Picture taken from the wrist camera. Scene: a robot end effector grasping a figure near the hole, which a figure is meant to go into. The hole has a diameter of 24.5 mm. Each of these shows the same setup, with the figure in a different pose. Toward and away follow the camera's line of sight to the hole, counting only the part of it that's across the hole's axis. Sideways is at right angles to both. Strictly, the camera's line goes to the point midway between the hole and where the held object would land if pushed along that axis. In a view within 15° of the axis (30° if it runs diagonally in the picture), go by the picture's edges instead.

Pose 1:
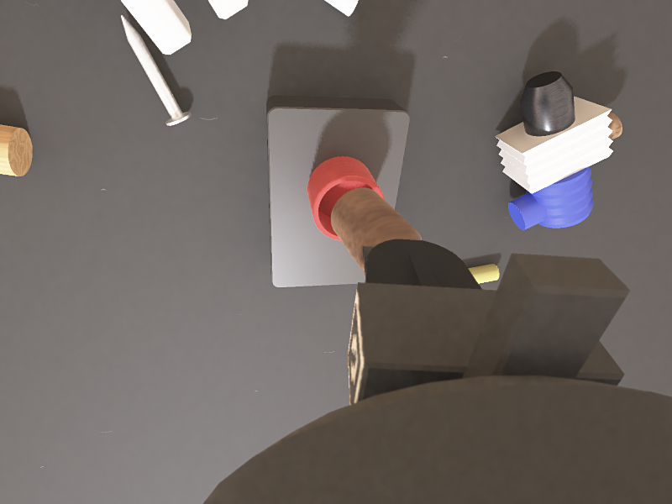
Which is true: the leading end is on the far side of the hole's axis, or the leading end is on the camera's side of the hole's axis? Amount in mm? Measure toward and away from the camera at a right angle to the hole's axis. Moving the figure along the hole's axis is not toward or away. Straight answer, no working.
camera's side, 4.8 mm
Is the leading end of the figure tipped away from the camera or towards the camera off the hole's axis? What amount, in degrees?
towards, 4°
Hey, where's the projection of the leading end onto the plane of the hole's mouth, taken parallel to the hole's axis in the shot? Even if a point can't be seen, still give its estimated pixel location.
[350, 198]
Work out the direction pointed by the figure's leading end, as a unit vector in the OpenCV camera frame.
[-0.34, -0.53, 0.78]

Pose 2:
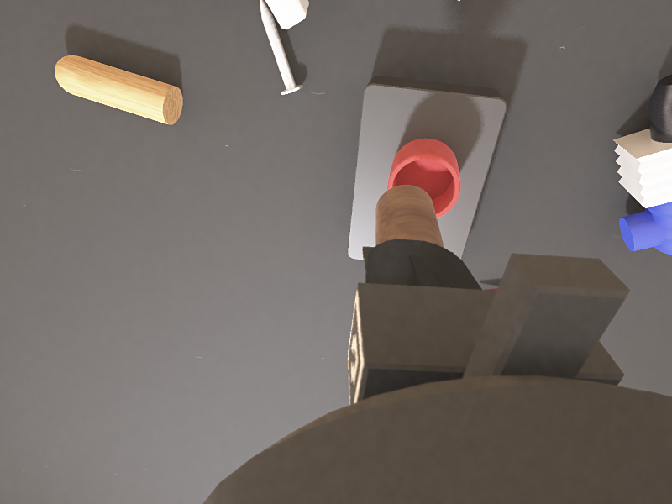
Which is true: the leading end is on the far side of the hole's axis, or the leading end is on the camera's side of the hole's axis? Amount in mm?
camera's side, 0.8 mm
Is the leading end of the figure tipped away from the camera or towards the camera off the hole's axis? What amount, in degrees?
towards, 2°
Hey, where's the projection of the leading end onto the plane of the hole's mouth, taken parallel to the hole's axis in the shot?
[407, 186]
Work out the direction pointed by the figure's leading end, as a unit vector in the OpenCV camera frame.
[0.08, -0.57, 0.82]

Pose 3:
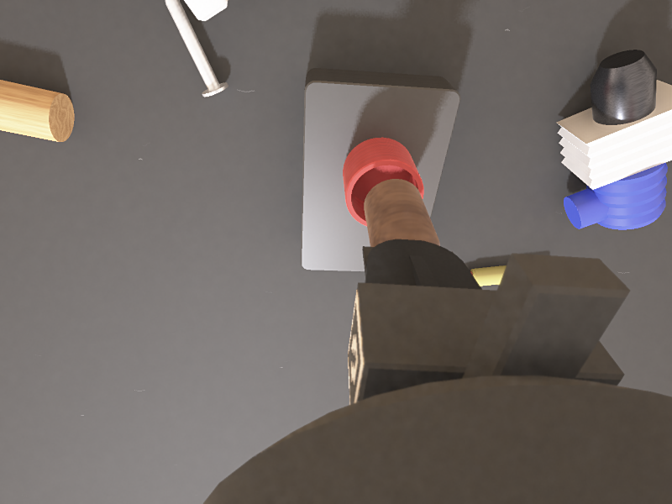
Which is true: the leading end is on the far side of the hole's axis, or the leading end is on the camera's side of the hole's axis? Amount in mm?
far side, 0.8 mm
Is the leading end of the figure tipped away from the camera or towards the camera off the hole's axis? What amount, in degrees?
0°
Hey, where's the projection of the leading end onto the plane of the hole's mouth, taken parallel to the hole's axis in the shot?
[390, 196]
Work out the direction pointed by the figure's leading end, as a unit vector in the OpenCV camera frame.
[-0.03, -0.61, 0.79]

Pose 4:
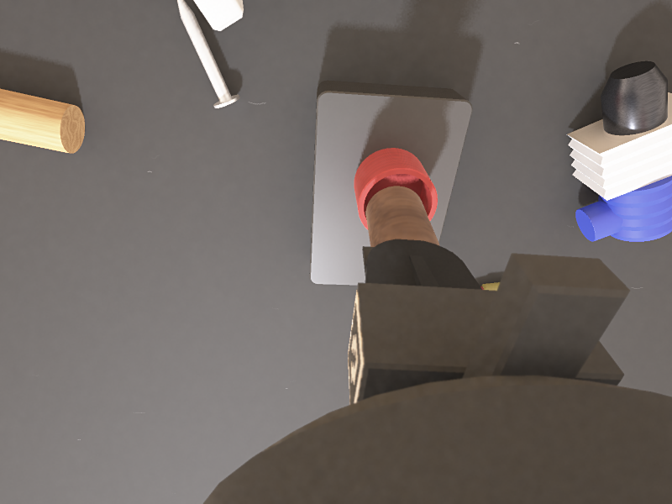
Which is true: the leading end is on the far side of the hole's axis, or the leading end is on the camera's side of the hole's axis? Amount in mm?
far side, 0.9 mm
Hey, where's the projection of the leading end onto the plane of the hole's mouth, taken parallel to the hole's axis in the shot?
[393, 210]
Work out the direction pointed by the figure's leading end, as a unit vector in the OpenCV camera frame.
[-0.01, -0.56, 0.83]

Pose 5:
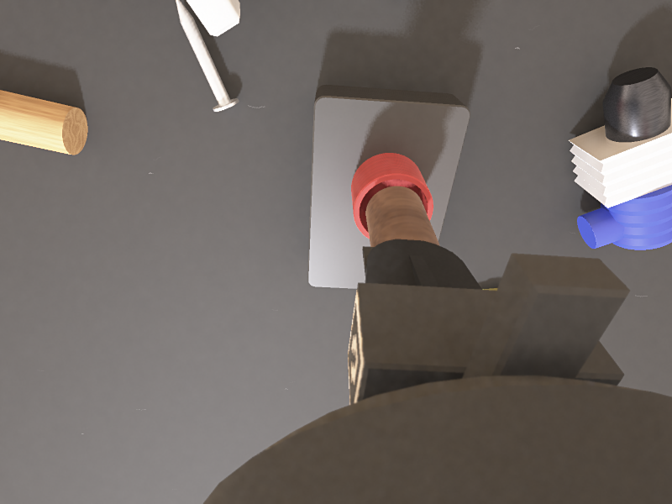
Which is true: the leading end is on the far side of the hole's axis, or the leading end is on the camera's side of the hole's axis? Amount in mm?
far side, 0.1 mm
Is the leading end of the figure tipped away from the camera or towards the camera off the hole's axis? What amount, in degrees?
0°
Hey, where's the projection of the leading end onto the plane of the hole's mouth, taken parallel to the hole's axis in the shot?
[394, 211]
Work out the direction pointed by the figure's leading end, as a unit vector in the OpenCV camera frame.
[-0.01, -0.56, 0.83]

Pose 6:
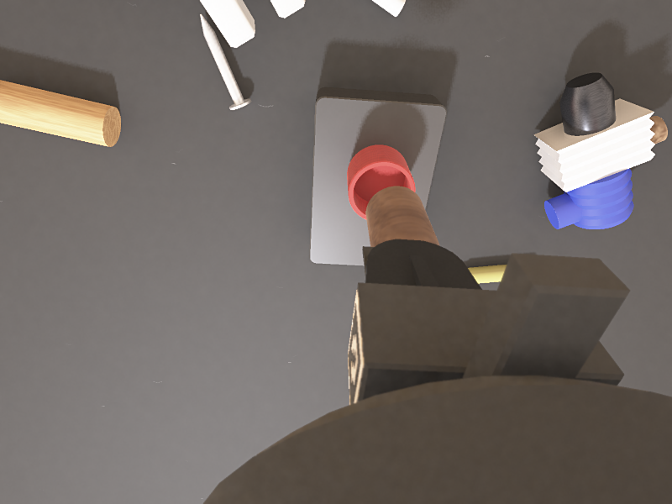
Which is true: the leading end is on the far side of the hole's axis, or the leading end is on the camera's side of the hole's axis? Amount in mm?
camera's side, 5.7 mm
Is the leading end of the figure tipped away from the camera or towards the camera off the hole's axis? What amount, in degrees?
0°
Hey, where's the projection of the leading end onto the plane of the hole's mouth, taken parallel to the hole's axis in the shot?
[385, 179]
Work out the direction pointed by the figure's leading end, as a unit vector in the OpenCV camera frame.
[-0.01, -0.56, 0.83]

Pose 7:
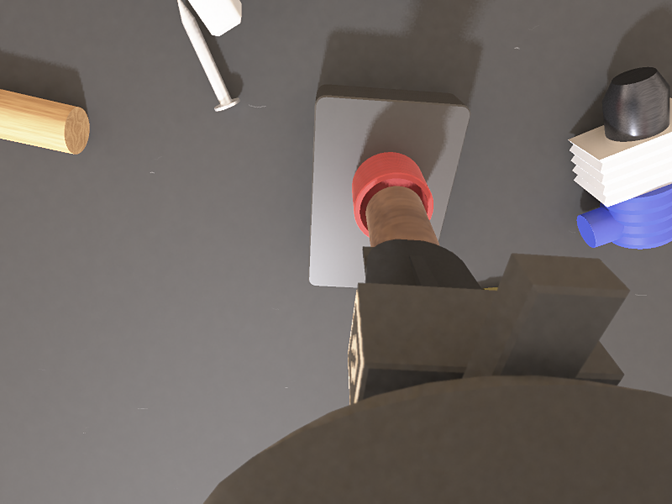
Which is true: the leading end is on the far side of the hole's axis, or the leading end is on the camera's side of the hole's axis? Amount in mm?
0.0 mm
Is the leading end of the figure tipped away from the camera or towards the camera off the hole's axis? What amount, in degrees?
0°
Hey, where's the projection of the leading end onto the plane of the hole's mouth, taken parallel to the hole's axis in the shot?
[393, 210]
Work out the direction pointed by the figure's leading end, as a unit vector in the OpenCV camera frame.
[-0.01, -0.56, 0.83]
